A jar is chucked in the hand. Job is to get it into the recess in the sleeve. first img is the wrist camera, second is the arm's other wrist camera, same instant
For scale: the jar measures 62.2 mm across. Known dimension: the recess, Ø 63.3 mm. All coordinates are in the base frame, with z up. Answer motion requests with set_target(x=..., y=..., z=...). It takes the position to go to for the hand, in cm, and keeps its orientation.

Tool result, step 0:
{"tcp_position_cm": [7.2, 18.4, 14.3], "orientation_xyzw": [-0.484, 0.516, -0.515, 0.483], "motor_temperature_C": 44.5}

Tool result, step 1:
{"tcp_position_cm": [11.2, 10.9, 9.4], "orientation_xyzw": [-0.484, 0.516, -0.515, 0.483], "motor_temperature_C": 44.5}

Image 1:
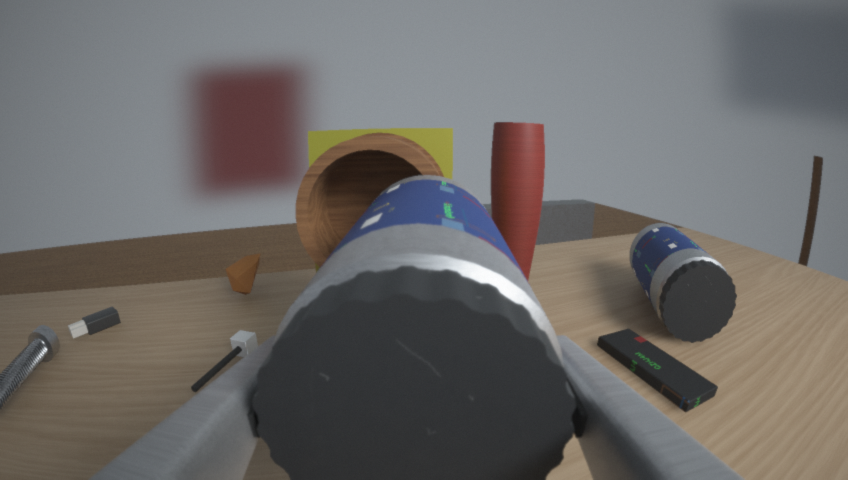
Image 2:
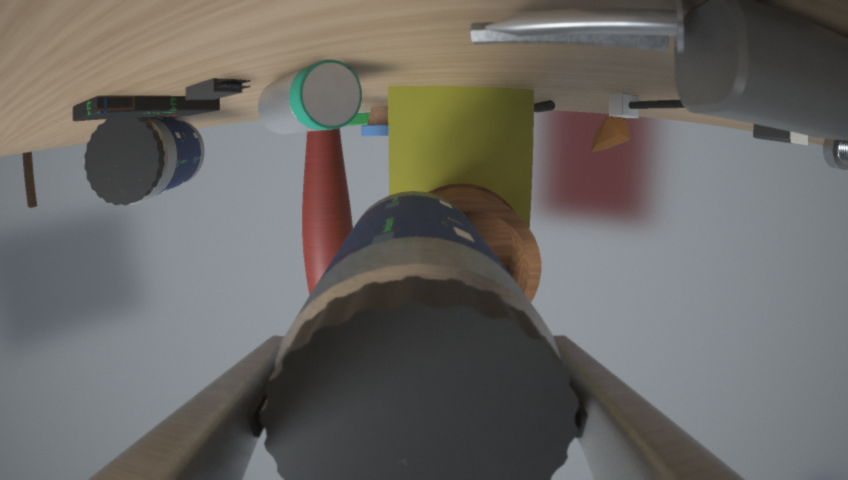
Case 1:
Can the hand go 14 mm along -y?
set_target(x=11.2, y=9.5, z=9.4)
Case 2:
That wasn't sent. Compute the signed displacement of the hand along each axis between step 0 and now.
[4.0, -7.5, -4.9]
